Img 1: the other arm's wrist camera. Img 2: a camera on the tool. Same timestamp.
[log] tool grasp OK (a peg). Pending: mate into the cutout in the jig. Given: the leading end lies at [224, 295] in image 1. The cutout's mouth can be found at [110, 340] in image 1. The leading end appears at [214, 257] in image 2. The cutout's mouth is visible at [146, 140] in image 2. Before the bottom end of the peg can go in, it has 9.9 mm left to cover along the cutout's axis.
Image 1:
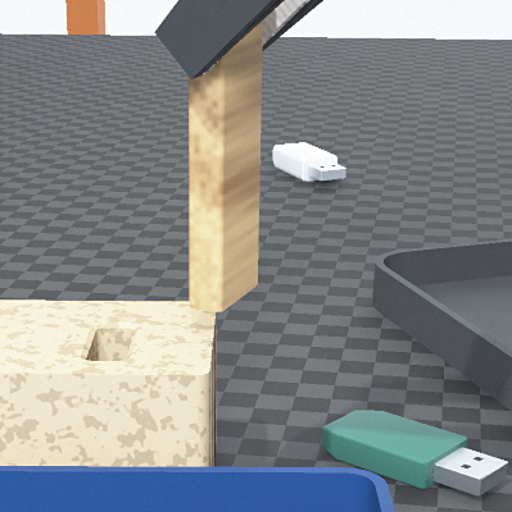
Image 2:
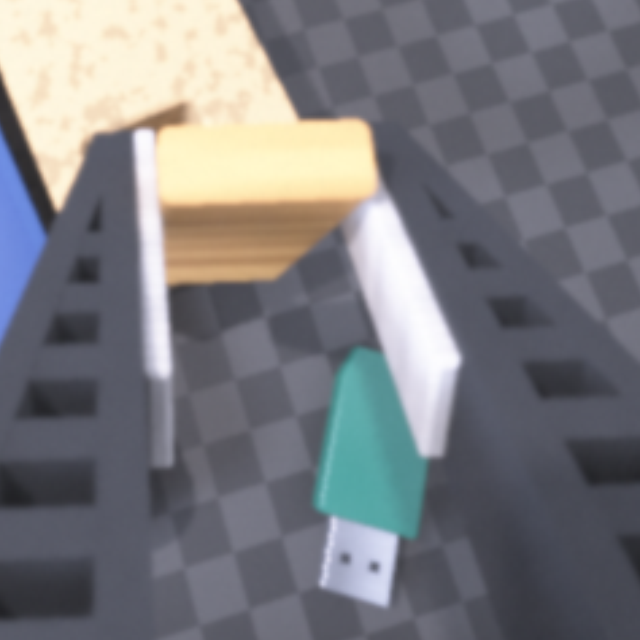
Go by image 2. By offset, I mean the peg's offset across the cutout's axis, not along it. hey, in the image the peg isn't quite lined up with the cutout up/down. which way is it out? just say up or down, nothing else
down
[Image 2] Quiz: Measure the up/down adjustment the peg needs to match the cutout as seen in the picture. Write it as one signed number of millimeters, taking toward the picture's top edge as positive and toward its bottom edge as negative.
+22 mm
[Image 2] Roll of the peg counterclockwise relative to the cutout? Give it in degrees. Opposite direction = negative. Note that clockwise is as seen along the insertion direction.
-21.7
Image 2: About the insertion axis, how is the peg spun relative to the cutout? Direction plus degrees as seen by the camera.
CW 21.7°
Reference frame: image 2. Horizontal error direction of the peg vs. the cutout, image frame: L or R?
R
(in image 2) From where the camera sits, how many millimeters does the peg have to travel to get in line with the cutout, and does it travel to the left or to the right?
11 mm, to the left
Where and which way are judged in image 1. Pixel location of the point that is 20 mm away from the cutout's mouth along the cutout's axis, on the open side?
[107, 249]
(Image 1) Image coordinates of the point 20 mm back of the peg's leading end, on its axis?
[225, 200]
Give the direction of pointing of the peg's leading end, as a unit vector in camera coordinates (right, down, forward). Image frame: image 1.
[0.02, 0.89, 0.45]
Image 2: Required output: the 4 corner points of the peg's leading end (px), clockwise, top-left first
[149, 235], [275, 231], [280, 279], [151, 283]
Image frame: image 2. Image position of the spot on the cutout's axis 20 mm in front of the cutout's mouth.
[147, 109]
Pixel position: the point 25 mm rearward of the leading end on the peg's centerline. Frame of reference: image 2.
[227, 232]
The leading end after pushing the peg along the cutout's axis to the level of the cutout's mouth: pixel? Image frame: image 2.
[210, 265]
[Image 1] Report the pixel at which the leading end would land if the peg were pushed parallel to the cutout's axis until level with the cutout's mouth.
[224, 340]
